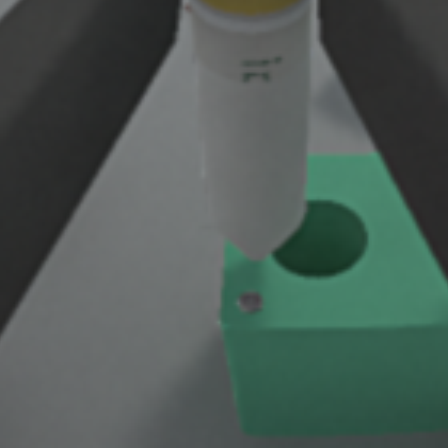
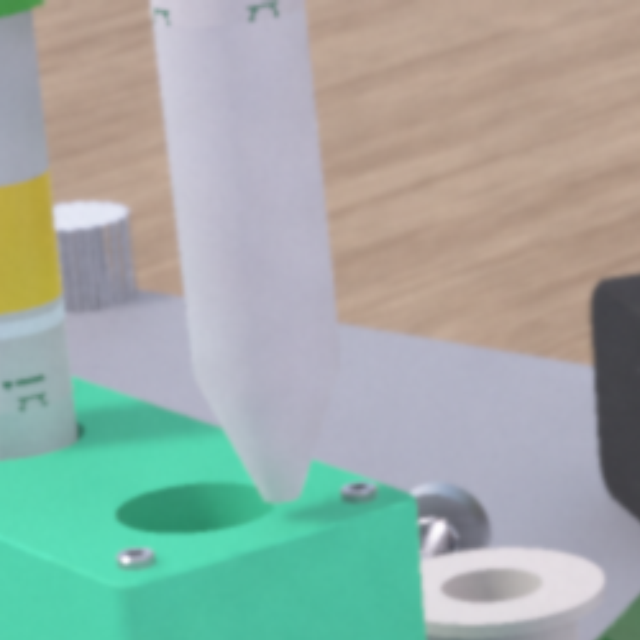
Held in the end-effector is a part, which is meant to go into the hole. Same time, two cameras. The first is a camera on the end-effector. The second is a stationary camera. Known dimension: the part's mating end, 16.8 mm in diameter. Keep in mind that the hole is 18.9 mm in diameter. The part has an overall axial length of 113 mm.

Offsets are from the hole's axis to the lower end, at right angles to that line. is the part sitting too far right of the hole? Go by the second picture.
yes
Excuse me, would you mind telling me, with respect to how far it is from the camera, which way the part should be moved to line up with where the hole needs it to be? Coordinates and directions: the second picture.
Farther from the camera
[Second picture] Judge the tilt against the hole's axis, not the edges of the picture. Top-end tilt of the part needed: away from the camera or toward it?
The top end needs tilting 2° toward the camera.
